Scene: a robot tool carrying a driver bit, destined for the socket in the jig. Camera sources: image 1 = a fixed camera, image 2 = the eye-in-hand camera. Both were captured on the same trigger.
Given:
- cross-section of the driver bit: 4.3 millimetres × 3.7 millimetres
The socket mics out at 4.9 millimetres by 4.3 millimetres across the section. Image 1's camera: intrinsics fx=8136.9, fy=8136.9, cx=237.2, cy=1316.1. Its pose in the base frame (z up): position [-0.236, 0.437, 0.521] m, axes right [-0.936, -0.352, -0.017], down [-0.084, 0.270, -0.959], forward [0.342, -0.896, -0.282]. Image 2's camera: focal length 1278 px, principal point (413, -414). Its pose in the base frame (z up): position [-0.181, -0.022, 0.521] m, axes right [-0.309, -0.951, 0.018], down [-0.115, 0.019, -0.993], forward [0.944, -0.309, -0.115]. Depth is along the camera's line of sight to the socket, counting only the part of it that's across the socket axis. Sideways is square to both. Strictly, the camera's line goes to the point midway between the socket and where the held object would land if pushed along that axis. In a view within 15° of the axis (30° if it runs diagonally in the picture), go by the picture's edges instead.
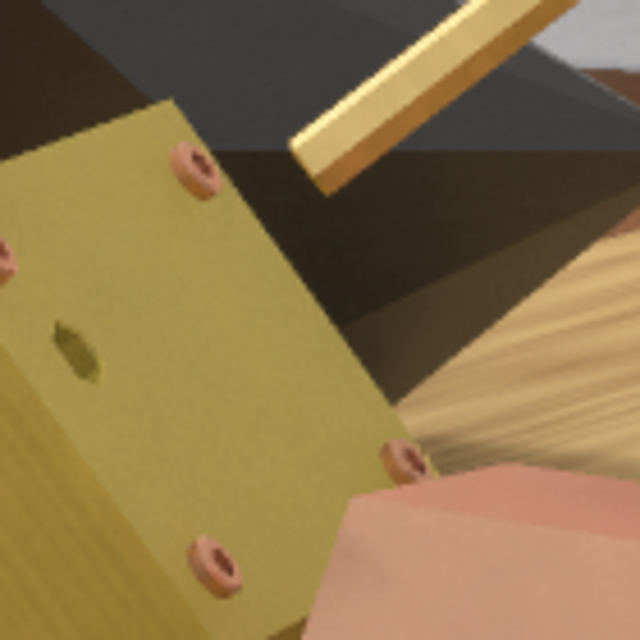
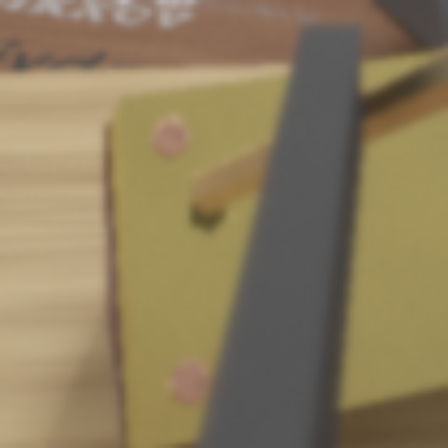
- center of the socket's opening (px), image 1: (79, 353)
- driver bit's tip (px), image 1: (307, 169)
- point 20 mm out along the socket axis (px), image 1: (308, 173)
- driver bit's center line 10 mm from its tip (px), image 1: (434, 72)
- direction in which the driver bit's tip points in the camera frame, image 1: [-0.79, 0.59, 0.17]
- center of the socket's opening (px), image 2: (208, 209)
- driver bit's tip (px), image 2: (206, 191)
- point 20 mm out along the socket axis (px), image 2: (232, 187)
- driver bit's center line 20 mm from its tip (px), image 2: (295, 150)
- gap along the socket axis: 21.2 mm
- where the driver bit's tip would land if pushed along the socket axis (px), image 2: (183, 214)
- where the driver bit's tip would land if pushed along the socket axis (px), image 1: (63, 361)
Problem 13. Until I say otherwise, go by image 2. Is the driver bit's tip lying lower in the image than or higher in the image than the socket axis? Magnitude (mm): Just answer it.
0.6 mm lower
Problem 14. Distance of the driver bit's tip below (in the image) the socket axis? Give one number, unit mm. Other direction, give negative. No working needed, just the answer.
0.6
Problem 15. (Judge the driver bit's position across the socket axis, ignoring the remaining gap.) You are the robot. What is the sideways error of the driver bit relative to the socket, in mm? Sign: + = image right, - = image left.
-2.8 mm
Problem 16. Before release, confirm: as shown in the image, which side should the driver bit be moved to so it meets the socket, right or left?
Right
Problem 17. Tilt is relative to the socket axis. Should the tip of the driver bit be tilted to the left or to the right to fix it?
The tip should be tilted to the right.
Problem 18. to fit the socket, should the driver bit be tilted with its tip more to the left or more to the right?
right
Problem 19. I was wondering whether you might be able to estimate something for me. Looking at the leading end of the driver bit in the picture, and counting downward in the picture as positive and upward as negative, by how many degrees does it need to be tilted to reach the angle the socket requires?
-4°
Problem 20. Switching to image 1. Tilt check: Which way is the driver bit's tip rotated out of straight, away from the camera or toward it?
The tip is rotated 16° toward the camera.
